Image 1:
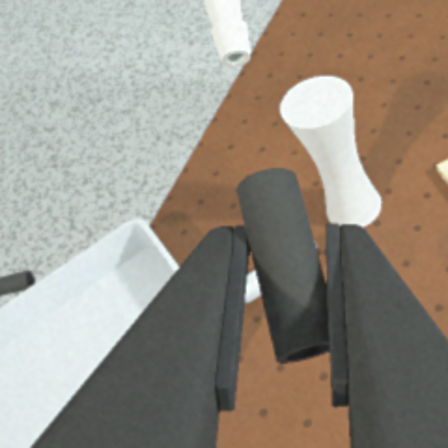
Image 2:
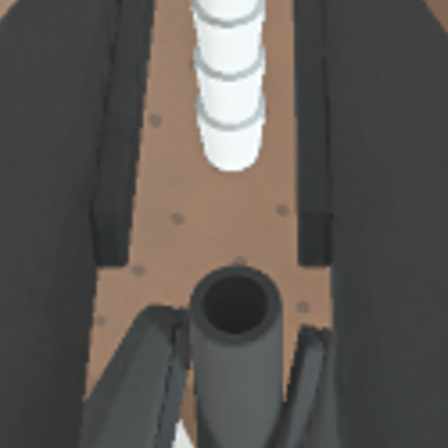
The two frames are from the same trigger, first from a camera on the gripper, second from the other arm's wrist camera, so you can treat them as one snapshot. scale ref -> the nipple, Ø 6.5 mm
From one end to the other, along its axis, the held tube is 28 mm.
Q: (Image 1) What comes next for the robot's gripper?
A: It's lined up and straight, so push it straight on.
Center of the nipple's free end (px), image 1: (236, 58)
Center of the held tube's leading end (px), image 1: (266, 181)
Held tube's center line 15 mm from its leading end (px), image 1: (288, 269)
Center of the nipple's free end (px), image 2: (231, 149)
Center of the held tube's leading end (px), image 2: (235, 304)
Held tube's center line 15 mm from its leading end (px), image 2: (238, 385)
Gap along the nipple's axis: 24.4 mm
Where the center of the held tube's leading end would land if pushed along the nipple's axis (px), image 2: (231, 148)
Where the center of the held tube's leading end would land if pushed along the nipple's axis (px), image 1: (236, 58)
